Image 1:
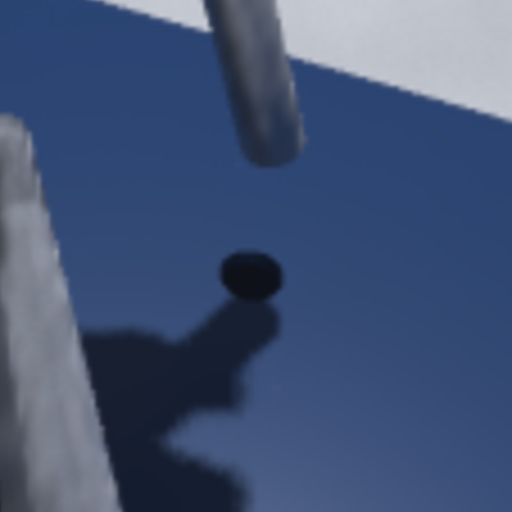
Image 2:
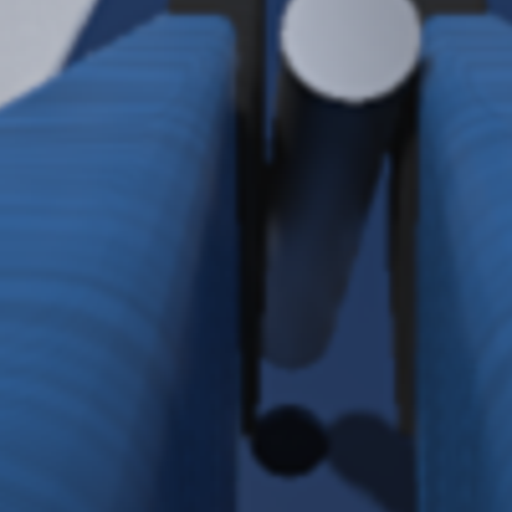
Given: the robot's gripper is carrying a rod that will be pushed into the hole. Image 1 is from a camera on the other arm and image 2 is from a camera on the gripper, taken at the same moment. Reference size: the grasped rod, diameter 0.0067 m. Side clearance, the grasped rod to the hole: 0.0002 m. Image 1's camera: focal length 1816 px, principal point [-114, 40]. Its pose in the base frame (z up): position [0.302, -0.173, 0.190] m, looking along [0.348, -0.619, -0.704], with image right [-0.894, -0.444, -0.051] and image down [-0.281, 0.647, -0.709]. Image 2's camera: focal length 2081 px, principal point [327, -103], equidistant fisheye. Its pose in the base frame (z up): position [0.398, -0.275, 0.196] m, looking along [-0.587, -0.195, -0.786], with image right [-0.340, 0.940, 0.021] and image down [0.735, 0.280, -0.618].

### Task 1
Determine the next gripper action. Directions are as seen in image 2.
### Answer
Tilt the rod's tail end 2° left and 14° to the far side, pivoting on its leading end. Then slide it straight in.
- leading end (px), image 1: [272, 142]
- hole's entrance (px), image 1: [251, 275]
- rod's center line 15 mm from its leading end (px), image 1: [250, 46]
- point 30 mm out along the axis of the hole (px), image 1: [278, 91]
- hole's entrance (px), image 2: [289, 441]
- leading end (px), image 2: [290, 328]
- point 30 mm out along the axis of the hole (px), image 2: [291, 286]
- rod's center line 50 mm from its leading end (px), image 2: [329, 139]
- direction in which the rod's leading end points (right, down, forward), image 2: [-0.06, 0.41, 0.91]
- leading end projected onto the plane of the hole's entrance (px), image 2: [289, 439]
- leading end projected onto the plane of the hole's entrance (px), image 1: [252, 275]
